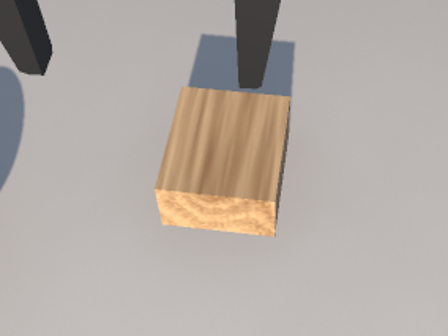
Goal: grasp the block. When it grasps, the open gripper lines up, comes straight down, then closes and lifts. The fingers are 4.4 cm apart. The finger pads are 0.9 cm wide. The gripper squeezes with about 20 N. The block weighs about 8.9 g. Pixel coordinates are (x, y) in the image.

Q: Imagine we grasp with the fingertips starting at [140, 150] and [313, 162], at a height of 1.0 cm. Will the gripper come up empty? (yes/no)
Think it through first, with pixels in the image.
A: Way in: clear.
The fingers overlap it by 0.5 cm from their tips.
Width at the pads: 2.8 cm
Once gripped, the pads press on it head-on.
Weight: about 8.9 g
Center of mass: [227, 159], 0.1 cm horizontally from the middle of where it's gripped
The pads can hold that.
Answer: no
